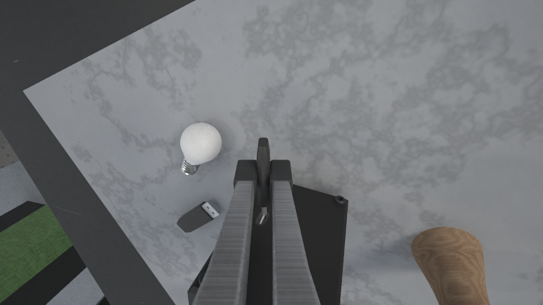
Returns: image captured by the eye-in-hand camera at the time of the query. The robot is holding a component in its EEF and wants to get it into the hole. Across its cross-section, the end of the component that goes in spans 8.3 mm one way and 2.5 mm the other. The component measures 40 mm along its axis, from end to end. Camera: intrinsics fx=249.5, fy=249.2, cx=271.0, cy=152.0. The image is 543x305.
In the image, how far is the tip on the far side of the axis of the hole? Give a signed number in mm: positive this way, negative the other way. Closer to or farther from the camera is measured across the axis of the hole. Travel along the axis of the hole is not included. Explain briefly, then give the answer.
Tip at (264, 209), hole at (262, 218)
Gap along the axis ≈ 5.5 mm
Pushed straight in, it lands at (263, 217)
Its miss has a component of 1.0 px further from the camera
Scale that way ≈ 1.42 px/mm
Offset = 1.0 / 1.42 = 0.7 mm
So: 0.7
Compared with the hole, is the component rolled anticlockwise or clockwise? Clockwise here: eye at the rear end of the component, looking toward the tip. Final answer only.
anticlockwise
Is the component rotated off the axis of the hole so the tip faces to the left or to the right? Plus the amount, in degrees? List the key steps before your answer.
Tip at (264, 209)
30 mm back along its center line: (263, 160)
If it were straight, that would be at (270, 161)
The difference has a component of 7.0 px to the left
At about 2.22 px/mm, that's 7.0 / 2.22 = 3.2 mm
Its rear end leans asin(3.2 / 30) = 6° that way, so its tip points to the right
So: 6 deg right
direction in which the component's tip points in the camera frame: [0.00, 0.85, 0.52]
